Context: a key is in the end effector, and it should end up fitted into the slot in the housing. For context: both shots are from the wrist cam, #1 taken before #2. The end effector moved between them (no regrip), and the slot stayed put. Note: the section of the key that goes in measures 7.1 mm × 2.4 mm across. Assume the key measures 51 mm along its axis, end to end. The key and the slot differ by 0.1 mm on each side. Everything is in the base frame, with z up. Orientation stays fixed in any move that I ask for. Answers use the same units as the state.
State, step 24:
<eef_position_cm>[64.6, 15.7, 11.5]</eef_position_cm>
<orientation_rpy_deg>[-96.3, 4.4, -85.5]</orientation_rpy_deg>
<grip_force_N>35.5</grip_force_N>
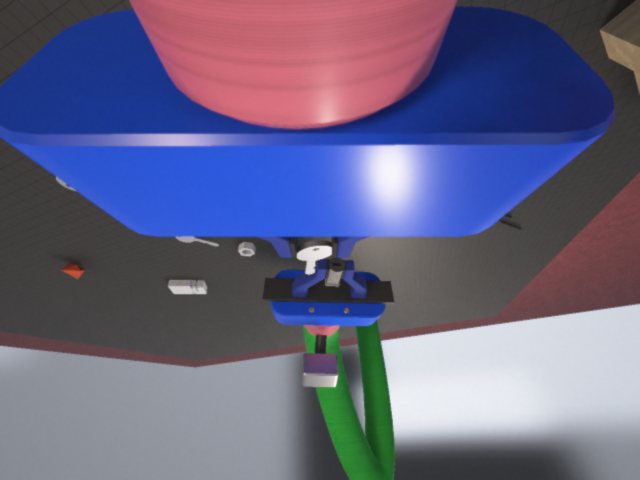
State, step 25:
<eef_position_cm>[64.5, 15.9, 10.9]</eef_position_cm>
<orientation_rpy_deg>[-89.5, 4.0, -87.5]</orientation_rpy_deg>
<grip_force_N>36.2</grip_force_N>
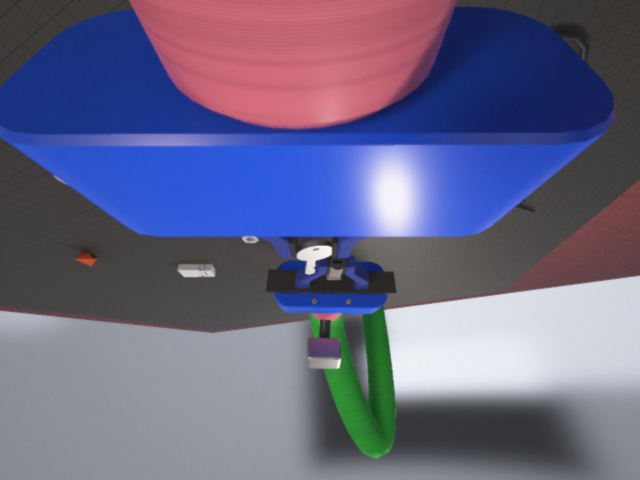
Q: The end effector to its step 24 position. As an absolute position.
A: [64.6, 15.7, 11.5]
